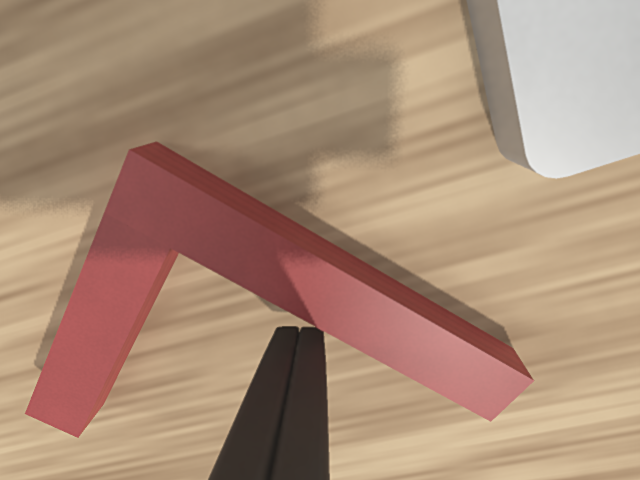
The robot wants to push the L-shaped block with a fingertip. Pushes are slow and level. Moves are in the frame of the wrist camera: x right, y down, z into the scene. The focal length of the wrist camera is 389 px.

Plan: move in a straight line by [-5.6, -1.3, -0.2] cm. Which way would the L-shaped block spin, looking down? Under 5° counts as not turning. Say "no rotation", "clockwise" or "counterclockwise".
no rotation

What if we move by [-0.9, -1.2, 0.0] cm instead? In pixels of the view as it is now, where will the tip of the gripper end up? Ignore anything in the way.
[263, 282]
